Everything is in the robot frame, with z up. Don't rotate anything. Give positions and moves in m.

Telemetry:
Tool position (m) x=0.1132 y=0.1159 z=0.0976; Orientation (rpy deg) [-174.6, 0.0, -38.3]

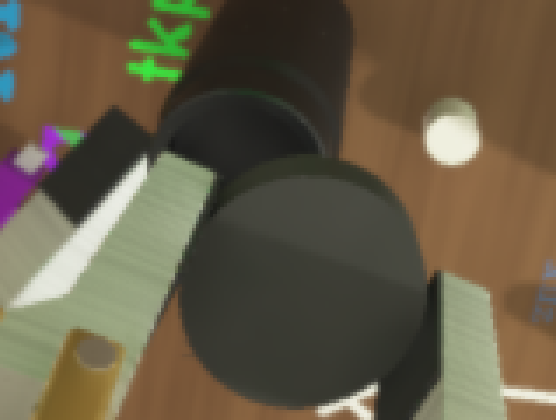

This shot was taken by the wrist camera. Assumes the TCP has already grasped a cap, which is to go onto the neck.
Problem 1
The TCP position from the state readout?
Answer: x=0.1132 y=0.1159 z=0.0976
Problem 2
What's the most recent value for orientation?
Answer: [-174.6, 0.0, -38.3]
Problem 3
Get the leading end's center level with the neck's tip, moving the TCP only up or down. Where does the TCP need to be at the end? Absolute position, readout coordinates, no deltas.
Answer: x=0.1132 y=0.1159 z=0.0822
